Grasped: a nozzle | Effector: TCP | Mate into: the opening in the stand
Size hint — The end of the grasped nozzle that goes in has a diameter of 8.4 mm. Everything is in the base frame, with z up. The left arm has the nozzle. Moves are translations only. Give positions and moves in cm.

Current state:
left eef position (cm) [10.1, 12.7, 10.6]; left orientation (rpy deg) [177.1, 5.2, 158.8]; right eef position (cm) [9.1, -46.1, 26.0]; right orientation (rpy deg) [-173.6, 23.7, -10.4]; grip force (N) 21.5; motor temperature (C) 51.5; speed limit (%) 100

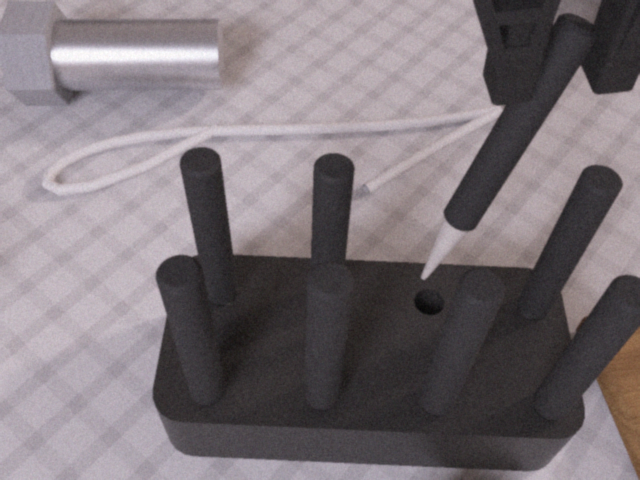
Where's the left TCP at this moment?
[10.1, 12.7, 10.6]

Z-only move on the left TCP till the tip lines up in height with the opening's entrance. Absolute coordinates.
[10.1, 12.7, 9.4]
